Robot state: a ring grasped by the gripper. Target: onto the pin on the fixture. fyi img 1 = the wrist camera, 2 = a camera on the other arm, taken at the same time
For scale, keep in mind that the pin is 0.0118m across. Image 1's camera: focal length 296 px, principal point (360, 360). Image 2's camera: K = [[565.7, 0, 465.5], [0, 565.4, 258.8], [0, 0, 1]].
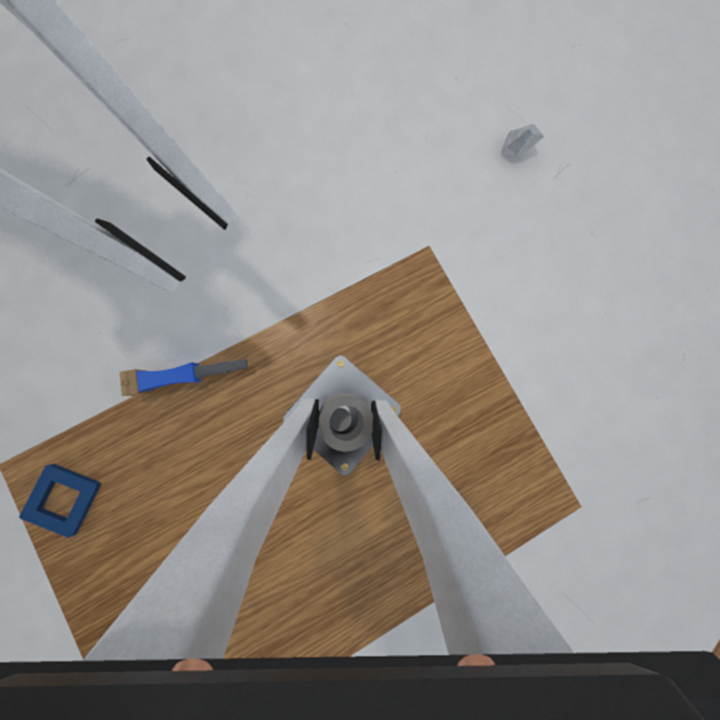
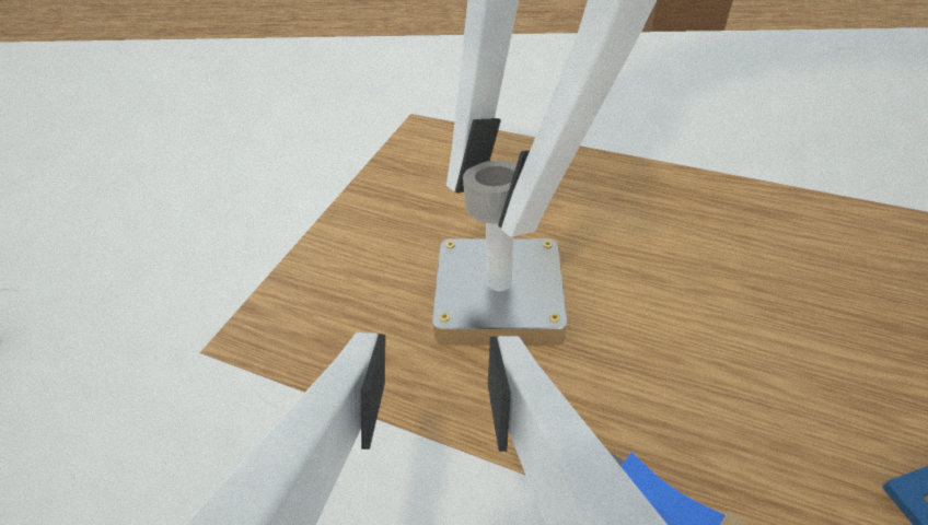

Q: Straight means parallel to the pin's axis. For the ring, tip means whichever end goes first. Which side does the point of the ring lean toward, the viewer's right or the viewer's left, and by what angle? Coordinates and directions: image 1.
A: The viewer's left, 7.1°

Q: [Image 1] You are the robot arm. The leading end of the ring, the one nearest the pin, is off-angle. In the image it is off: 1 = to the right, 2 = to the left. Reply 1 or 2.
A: 2

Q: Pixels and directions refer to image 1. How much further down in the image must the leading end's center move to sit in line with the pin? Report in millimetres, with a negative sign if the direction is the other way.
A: 0.5

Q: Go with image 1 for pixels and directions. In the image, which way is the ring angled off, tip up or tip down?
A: Tip up
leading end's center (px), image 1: (343, 418)
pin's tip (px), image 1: (340, 419)
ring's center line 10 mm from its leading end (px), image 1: (345, 421)
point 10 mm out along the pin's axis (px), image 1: (339, 421)
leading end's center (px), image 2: (496, 206)
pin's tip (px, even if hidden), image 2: (499, 211)
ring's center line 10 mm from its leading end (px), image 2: (495, 185)
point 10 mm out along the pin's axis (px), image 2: (499, 192)
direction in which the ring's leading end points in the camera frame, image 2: [0.07, 0.79, 0.61]
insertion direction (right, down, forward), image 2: [0.04, 0.70, 0.71]
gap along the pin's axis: 1.9 mm
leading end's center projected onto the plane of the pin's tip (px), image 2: (496, 210)
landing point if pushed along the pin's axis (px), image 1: (343, 418)
